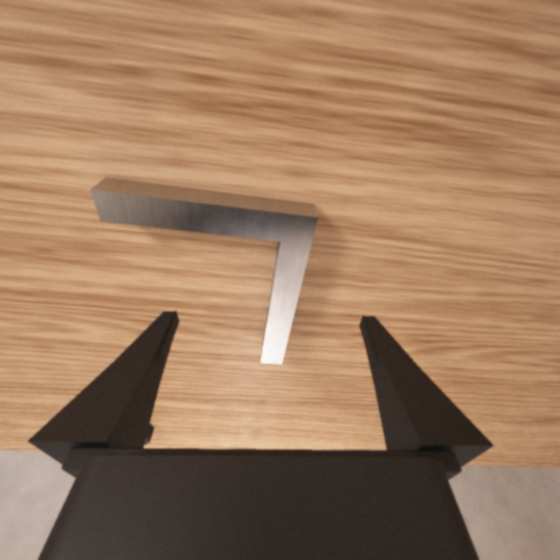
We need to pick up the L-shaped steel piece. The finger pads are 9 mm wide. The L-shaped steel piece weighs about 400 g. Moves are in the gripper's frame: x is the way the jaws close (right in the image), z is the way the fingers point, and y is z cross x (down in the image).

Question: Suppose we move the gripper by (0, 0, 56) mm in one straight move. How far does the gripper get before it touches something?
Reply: About 40 mm
